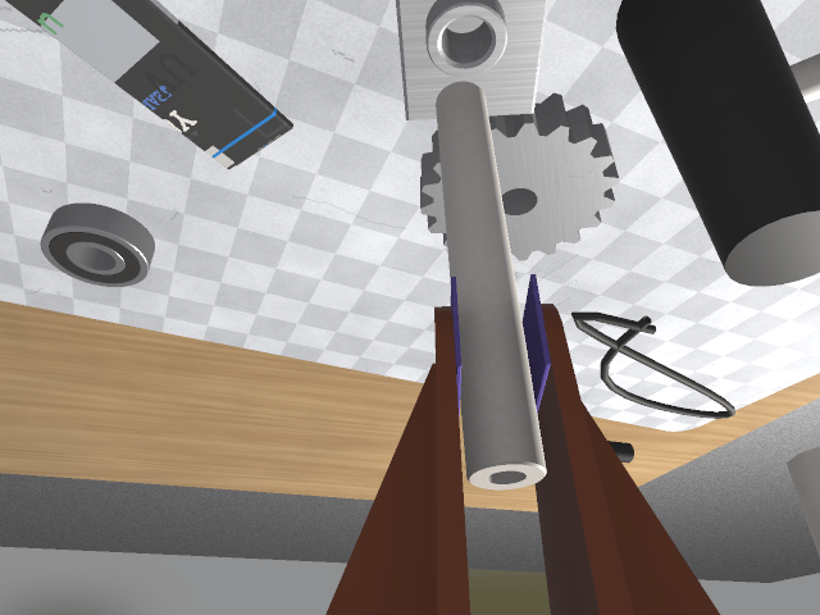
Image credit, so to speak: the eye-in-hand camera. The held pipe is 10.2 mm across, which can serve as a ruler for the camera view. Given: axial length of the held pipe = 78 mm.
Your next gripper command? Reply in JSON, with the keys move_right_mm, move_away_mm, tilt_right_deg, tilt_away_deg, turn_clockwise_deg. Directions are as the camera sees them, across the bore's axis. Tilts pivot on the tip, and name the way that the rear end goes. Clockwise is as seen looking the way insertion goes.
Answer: {"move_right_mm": 2.3, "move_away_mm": -6.2, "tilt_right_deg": -2, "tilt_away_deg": 2, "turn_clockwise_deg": 0}

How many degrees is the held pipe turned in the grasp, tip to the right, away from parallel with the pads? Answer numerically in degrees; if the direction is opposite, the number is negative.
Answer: -1.4

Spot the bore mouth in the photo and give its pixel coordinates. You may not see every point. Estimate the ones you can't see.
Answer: (466, 42)

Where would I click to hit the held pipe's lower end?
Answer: (460, 103)

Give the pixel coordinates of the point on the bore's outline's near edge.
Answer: (464, 18)

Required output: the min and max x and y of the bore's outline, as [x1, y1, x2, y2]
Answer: [441, 18, 492, 65]

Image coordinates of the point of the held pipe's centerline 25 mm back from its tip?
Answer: (471, 189)

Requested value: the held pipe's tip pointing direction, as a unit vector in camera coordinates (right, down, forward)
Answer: [-0.03, -0.82, 0.58]

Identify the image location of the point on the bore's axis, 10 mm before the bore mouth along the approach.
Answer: (469, 73)

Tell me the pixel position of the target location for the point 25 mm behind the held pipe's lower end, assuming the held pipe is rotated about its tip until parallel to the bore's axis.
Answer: (467, 192)

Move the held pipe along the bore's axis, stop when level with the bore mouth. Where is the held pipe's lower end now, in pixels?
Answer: (458, 70)
